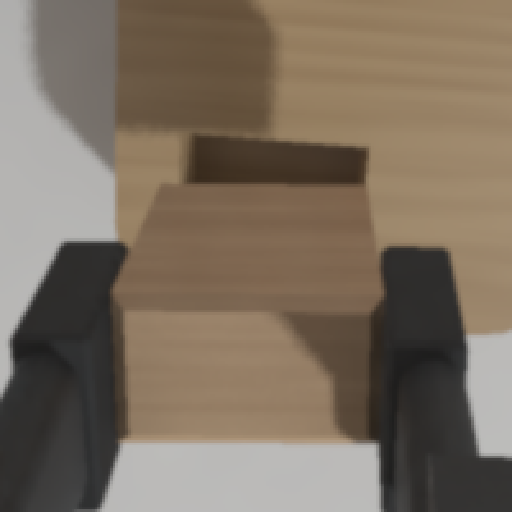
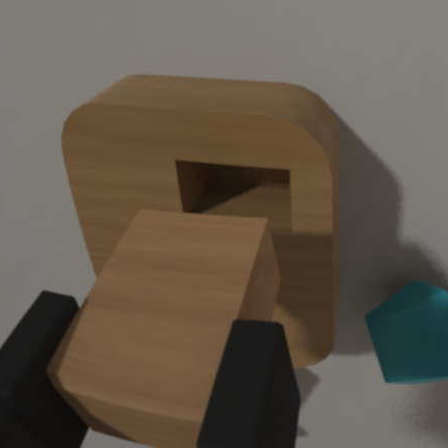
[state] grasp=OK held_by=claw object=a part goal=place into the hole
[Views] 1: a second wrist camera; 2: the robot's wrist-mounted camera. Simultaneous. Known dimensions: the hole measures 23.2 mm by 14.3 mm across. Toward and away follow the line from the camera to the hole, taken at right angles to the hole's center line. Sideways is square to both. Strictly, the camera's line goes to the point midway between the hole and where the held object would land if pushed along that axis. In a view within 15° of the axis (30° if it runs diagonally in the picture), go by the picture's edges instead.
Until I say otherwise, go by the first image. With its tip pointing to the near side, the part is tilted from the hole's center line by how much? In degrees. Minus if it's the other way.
-5.7
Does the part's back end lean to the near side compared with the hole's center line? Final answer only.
Yes
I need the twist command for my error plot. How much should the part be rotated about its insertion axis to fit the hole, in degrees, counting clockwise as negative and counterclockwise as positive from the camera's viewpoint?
-3.7°
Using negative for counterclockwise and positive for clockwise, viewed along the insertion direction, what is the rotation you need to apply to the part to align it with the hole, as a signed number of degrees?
+3.7°
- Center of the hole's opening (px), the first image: (271, 194)
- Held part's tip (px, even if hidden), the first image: (264, 240)
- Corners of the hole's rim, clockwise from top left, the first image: (180, 132), (369, 147), (358, 253), (177, 239)
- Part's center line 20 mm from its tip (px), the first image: (256, 305)
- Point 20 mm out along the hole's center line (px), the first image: (261, 261)
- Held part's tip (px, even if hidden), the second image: (211, 241)
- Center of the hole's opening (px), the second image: (233, 197)
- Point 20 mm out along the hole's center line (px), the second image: (202, 260)
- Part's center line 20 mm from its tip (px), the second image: (175, 332)
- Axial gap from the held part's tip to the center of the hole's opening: 1.47 cm
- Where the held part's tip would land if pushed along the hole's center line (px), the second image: (233, 197)
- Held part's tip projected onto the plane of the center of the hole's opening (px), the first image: (271, 193)
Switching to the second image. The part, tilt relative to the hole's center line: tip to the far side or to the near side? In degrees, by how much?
Near side, 5.5°
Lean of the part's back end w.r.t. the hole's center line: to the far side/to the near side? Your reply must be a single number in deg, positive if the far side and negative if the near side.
5.5
